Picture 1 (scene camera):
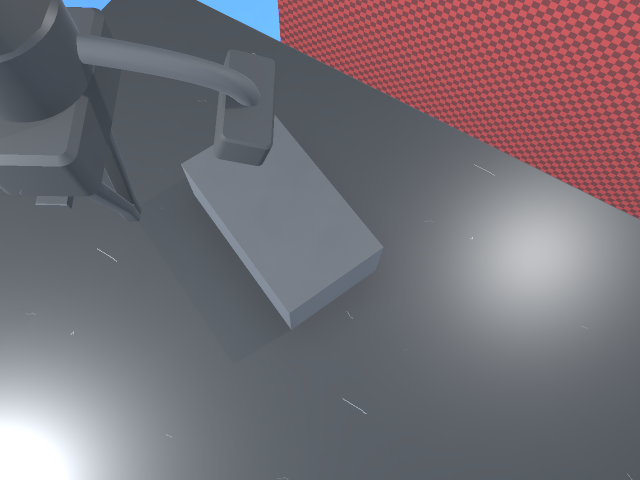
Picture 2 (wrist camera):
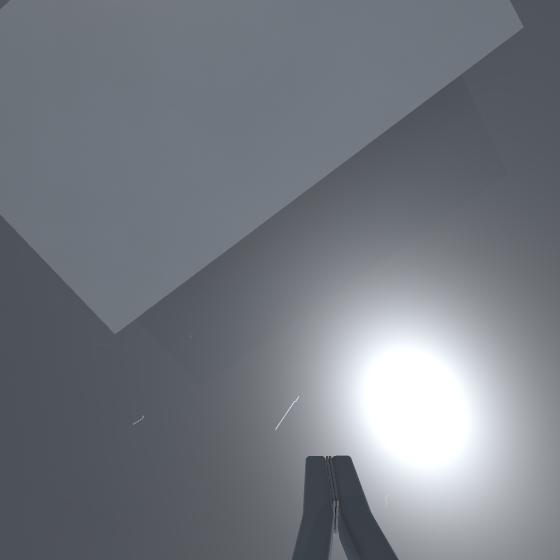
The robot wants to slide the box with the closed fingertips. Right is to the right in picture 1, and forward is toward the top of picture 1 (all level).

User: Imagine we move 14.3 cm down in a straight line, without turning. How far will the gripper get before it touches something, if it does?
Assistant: About 12.1 cm
